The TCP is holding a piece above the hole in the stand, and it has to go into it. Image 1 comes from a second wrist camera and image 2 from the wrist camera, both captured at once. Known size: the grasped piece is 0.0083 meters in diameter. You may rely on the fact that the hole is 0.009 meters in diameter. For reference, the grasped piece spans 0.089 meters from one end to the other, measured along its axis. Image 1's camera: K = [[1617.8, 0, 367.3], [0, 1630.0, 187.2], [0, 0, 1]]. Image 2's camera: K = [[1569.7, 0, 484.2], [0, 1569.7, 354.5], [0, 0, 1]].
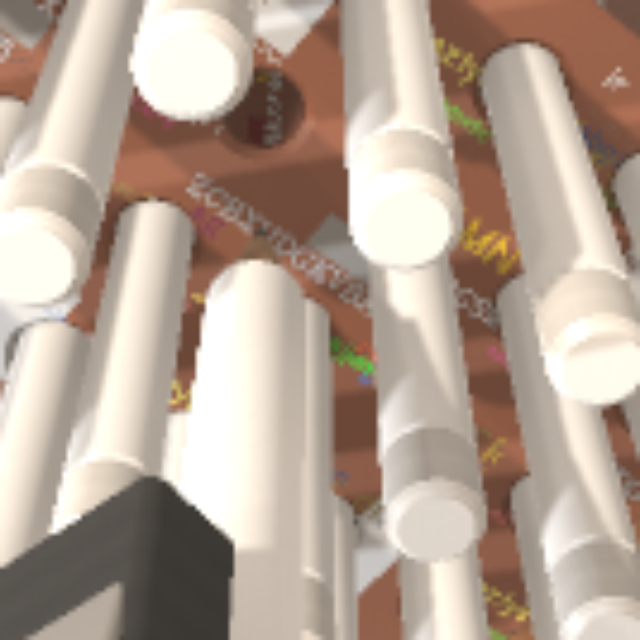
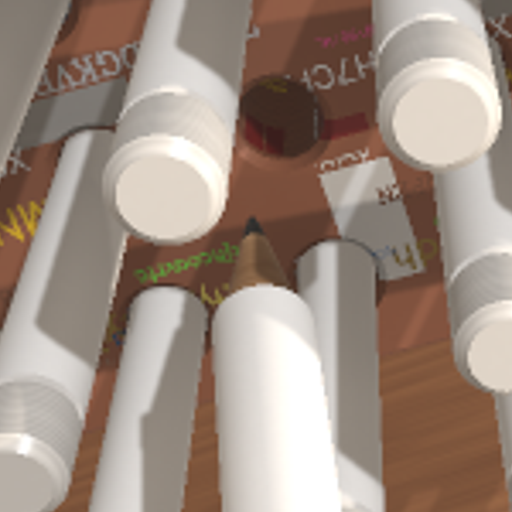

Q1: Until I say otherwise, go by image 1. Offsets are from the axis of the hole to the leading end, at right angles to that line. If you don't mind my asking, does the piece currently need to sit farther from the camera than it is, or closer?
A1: closer
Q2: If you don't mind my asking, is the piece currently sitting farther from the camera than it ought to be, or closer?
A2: farther
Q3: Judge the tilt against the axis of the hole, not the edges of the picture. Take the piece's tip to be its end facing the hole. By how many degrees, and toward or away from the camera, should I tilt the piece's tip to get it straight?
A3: 7 degrees, toward the camera.
